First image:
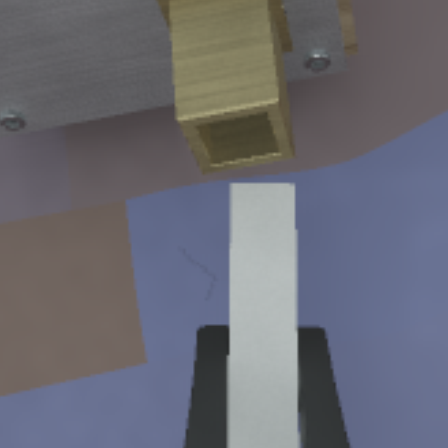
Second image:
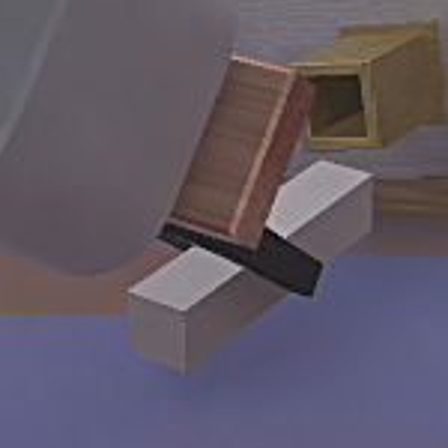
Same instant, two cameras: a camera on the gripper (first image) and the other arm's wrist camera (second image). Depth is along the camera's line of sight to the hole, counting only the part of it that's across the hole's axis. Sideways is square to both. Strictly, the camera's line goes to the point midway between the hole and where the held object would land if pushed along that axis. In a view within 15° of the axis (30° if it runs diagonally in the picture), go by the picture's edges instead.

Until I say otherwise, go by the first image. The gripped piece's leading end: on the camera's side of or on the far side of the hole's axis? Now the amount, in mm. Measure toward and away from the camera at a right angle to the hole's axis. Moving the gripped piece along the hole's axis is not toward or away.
16.2 mm to the far side
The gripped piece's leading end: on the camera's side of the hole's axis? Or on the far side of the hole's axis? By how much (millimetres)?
16.2 mm to the far side
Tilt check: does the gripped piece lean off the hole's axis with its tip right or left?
Right
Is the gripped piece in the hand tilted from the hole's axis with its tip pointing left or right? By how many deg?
6 deg right
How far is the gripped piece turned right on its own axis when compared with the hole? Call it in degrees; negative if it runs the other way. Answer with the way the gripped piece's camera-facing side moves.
13
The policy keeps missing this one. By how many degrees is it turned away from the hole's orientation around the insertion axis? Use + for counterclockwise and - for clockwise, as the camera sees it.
-13°
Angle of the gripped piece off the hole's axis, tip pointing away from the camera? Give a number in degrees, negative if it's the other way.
-7
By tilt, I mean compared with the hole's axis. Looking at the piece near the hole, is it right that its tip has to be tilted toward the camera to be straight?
No
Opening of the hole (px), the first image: [239, 140]
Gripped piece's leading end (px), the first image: [261, 196]
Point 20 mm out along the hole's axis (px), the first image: [249, 245]
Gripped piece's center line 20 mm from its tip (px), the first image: [261, 300]
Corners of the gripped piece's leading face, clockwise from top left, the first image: [230, 182], [295, 183], [290, 210], [230, 209]
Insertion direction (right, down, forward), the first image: [-0.10, -0.90, 0.43]
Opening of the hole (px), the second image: [334, 107]
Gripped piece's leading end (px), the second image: [346, 194]
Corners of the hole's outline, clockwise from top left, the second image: [302, 77], [358, 74], [367, 137], [311, 138]
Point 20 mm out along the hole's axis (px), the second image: [283, 134]
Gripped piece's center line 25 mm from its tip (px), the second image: [270, 249]
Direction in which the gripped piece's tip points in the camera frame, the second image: [0.58, -0.33, 0.75]
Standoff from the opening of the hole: 1.3 mm
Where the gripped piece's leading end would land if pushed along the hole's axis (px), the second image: [349, 192]
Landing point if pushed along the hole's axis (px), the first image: [261, 190]
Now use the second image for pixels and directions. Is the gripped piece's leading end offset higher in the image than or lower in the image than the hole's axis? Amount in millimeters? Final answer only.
15.0 mm lower
